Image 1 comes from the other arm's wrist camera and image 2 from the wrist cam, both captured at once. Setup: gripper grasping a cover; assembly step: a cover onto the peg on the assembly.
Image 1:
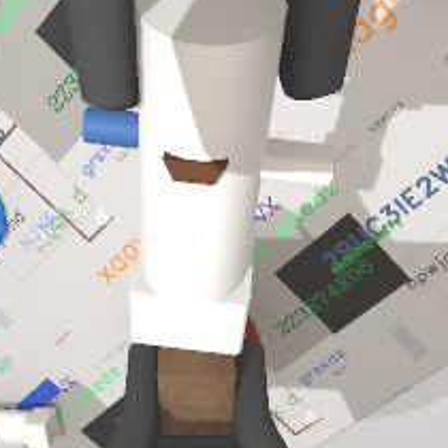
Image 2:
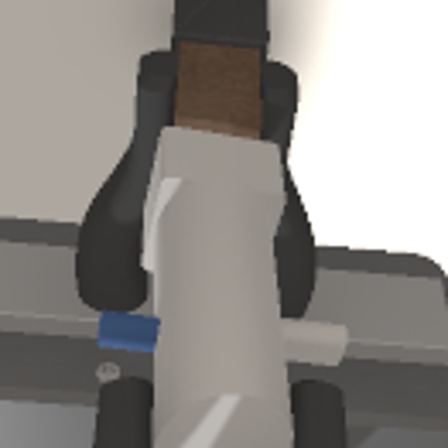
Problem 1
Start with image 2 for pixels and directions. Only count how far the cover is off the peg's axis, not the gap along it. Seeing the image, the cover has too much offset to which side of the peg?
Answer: The left
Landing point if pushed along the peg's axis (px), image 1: [192, 336]
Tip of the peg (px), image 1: [196, 344]
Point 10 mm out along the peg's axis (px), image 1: [196, 313]
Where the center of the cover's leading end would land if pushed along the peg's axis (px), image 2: [210, 147]
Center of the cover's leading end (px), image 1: [192, 308]
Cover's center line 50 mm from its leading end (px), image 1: [207, 63]
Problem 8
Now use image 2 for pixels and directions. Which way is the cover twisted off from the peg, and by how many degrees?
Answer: Clockwise, 7°
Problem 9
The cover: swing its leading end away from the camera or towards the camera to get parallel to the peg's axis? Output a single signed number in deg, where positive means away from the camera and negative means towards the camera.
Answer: -2
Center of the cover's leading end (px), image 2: [209, 180]
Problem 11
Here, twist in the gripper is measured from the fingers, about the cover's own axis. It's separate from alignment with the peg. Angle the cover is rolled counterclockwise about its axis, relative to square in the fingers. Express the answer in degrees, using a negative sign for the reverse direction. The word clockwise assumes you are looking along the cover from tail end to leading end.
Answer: -12
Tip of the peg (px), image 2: [214, 155]
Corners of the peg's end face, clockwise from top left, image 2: [175, 117], [261, 125], [250, 191], [169, 184]
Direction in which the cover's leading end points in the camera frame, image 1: [-0.05, 0.66, 0.75]
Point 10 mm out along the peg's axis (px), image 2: [213, 191]
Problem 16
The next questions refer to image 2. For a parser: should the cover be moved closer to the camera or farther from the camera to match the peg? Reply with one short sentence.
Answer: It should be moved farther from the camera.
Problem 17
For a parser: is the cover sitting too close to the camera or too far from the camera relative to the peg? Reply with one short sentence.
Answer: It is too close to the camera.
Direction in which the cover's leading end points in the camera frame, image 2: [-0.06, -0.72, 0.69]
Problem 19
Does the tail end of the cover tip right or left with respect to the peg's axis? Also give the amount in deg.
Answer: Right, 3°
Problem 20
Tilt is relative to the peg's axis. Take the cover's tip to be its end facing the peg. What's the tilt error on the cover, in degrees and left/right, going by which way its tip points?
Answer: 3° left
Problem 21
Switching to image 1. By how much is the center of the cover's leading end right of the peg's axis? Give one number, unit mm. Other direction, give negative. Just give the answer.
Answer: -0.8
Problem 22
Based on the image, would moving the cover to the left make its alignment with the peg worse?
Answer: Yes
